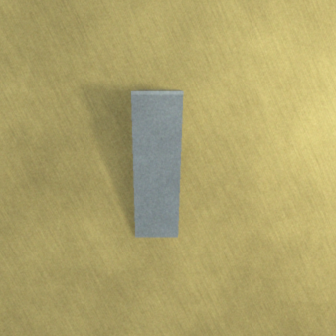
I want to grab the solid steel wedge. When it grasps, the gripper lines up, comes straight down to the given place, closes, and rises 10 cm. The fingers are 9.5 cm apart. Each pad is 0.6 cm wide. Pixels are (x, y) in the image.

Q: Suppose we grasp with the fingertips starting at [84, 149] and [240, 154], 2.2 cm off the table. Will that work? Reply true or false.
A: true
